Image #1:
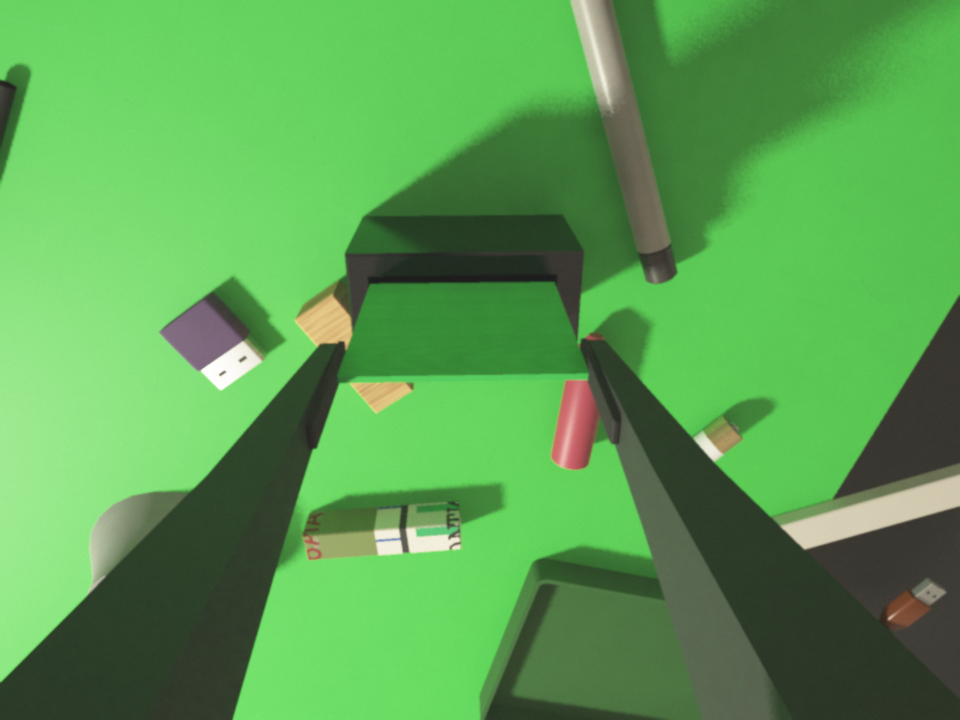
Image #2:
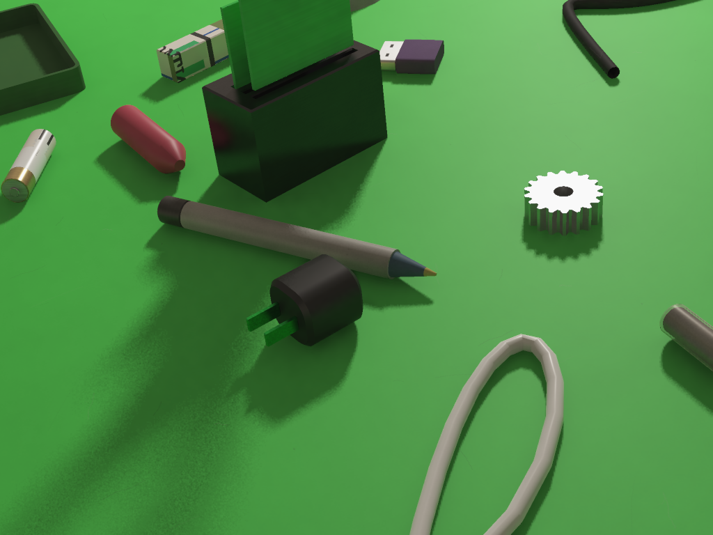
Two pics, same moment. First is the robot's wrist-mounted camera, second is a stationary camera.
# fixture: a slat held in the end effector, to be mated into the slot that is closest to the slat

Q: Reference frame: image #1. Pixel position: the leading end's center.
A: (462, 285)

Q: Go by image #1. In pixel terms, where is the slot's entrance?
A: (463, 281)

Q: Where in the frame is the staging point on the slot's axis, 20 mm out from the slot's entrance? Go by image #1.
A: (463, 303)

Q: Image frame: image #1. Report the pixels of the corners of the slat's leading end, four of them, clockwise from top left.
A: (372, 283), (552, 281), (552, 287), (372, 289)

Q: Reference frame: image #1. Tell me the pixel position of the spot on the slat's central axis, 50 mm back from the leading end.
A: (463, 349)

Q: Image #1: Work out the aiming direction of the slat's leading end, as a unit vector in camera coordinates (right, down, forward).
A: [-0.03, -0.44, 0.90]

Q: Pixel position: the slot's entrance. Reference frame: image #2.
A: (305, 72)

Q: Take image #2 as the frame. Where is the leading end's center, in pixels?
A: (304, 66)

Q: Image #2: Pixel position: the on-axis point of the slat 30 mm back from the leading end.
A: (297, 8)

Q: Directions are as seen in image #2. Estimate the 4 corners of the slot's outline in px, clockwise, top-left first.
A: (251, 96), (352, 48), (356, 50), (255, 98)

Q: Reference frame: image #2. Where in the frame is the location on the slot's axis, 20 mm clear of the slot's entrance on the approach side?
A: (300, 34)

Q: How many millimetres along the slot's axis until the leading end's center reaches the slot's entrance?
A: 2.9 mm

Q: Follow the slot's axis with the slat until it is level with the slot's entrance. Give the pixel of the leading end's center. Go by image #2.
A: (305, 72)

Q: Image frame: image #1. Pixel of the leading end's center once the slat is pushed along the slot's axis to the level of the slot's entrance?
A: (462, 282)

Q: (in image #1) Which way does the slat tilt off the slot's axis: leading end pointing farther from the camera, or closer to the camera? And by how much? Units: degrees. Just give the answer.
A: farther, 0.4°

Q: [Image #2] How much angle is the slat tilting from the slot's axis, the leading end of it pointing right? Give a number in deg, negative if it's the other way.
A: -0.5
